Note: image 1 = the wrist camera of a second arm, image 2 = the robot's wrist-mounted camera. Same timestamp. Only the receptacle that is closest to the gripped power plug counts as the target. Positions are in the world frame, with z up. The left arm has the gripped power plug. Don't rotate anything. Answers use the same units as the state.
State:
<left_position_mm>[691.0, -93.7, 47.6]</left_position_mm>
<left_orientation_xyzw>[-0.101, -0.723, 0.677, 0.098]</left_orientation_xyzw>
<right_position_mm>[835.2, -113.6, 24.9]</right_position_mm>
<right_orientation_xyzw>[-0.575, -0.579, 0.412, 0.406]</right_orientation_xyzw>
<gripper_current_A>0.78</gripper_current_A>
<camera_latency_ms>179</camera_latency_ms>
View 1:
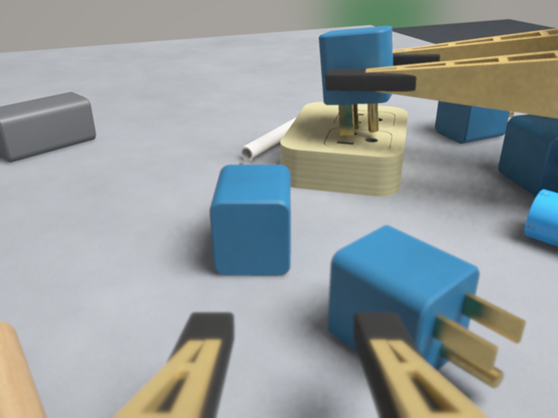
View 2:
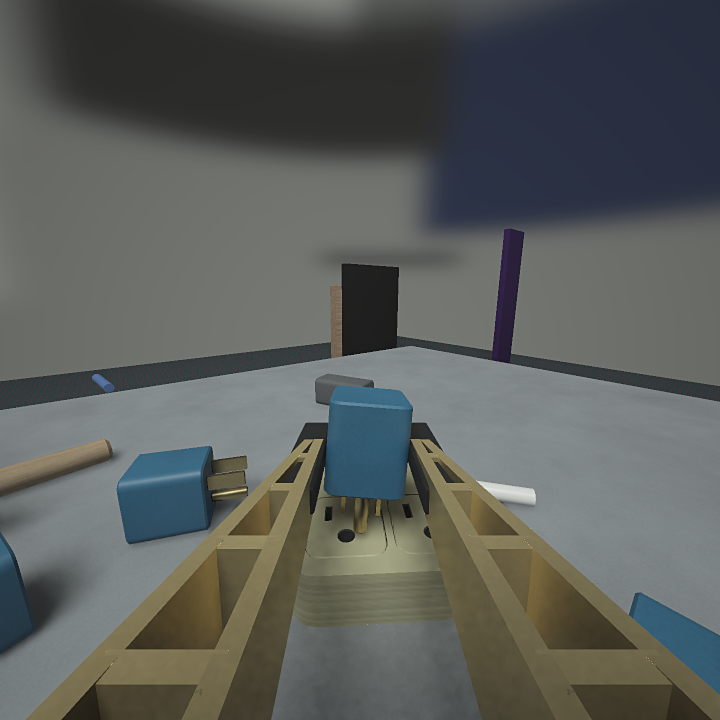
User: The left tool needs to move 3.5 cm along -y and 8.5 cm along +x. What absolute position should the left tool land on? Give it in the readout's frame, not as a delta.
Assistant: [776.0, -128.7, 47.6]
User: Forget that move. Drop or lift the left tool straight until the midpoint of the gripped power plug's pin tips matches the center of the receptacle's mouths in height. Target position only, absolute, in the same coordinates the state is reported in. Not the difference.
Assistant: [691.0, -93.7, 45.9]
